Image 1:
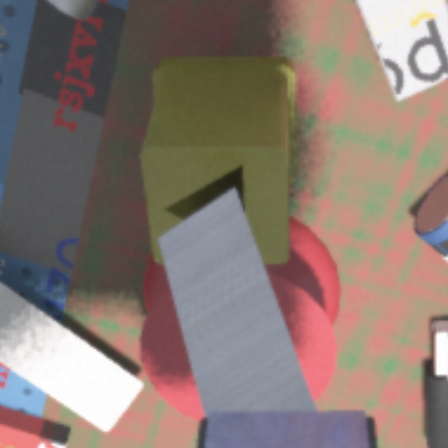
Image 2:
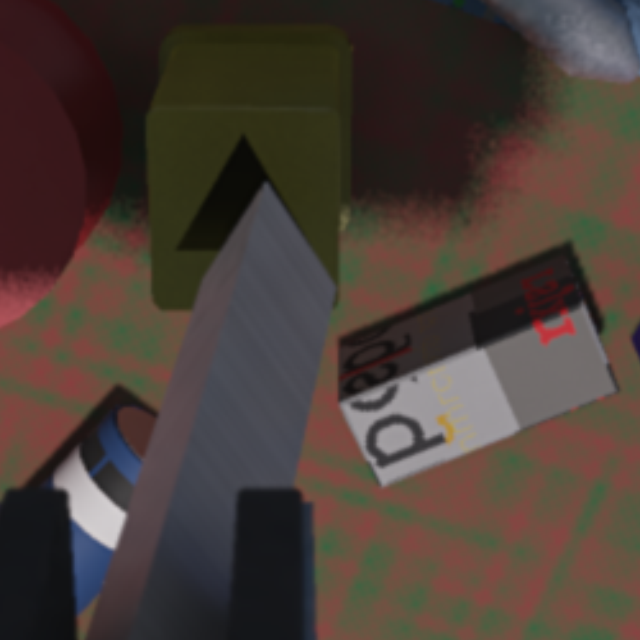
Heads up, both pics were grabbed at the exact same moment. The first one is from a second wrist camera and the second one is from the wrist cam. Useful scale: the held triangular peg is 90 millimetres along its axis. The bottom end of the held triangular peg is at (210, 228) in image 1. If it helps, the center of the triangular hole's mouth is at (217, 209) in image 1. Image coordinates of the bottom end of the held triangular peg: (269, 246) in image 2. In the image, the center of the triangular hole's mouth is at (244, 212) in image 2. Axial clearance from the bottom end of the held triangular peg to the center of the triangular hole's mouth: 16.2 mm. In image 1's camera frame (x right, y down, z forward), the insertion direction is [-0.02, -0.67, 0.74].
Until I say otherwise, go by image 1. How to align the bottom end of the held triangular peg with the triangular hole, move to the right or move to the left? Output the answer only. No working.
Right

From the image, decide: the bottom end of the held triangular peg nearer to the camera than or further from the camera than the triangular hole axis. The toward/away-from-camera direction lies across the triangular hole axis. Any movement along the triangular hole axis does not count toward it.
Nearer

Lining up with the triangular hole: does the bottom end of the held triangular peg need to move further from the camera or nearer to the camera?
Further

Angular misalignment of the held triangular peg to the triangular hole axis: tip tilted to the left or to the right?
Left

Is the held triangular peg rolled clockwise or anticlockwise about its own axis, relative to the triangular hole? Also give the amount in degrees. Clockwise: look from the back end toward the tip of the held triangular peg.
0 deg

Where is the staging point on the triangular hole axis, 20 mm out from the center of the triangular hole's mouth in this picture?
(212, 256)

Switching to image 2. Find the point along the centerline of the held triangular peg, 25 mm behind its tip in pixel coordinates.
(238, 356)

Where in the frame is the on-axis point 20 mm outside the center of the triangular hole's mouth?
(236, 258)

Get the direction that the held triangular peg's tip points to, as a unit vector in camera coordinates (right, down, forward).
[0.14, -0.60, 0.78]

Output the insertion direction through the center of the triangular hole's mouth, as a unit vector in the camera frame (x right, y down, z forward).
[0.02, -0.40, 0.92]

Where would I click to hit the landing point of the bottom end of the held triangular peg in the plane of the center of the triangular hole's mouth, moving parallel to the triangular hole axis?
(273, 210)

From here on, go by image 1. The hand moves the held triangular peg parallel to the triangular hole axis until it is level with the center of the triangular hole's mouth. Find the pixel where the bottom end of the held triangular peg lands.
(214, 191)

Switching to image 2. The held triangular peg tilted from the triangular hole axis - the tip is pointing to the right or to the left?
Right

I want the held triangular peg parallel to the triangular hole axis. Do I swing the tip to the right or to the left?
Left

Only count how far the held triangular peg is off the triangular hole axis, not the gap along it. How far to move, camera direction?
0.9 mm away from the camera.

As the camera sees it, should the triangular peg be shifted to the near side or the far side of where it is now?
the far side
